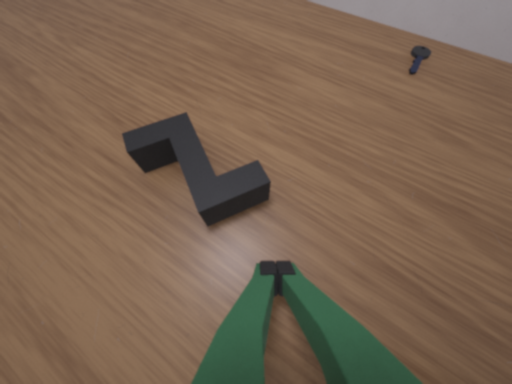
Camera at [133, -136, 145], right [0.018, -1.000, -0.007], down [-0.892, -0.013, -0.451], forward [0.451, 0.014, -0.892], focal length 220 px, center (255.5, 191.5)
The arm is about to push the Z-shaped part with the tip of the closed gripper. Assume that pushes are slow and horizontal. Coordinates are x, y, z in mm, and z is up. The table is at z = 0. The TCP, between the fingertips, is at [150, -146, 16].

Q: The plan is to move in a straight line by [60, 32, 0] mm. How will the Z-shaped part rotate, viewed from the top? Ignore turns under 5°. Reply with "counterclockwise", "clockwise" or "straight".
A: counterclockwise
